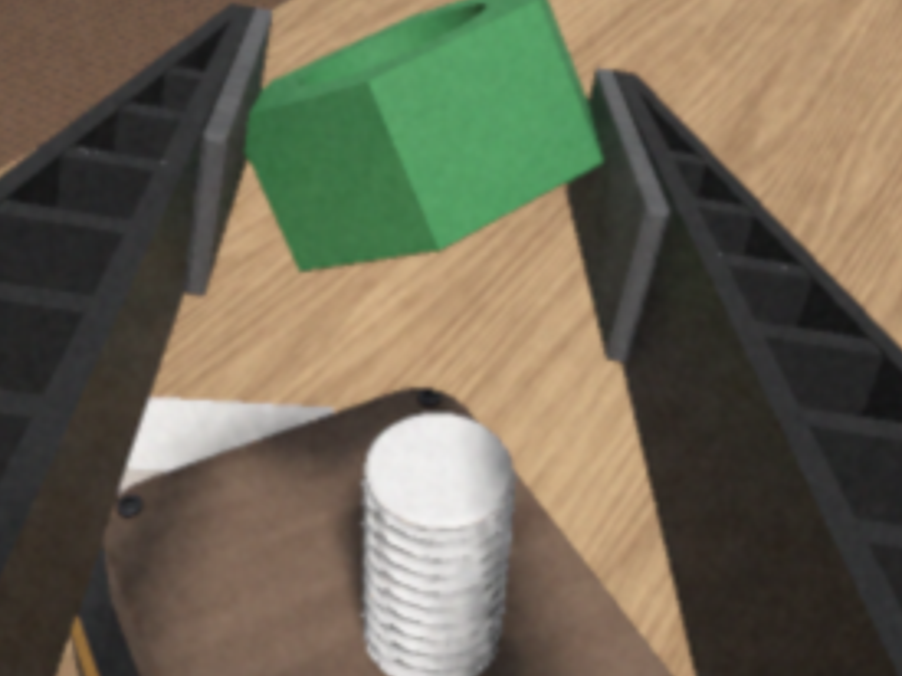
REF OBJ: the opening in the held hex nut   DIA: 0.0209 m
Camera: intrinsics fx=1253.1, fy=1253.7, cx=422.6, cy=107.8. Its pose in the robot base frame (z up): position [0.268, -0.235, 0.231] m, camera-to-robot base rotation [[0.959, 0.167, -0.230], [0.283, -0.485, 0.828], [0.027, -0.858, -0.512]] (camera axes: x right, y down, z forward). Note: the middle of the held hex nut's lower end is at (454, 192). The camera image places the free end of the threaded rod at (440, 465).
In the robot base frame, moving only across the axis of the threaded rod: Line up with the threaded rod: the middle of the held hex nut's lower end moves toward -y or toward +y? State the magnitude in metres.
0.0070 m +y
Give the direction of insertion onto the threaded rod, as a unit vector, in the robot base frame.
[0.00, 0.00, -1.00]
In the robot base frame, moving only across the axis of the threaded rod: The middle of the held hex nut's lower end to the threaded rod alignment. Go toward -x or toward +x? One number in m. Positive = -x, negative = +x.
0.0019
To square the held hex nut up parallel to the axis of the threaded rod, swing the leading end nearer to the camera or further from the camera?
further
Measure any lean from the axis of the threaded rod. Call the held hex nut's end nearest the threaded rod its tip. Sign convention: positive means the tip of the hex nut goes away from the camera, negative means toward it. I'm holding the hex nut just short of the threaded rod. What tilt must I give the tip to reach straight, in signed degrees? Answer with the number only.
18.8
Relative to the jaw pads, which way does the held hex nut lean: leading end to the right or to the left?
right
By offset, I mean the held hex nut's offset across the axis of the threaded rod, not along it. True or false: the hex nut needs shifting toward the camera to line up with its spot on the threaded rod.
False
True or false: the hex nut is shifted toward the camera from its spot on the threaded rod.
True
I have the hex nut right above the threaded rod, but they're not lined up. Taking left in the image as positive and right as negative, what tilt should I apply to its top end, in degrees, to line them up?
-24.6°
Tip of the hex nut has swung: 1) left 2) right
2
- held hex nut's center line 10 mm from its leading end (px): (418, 105)
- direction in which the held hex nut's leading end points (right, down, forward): [0.38, 0.91, 0.18]
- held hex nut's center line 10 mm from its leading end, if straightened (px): (458, 110)
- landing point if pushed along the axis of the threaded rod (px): (439, 508)
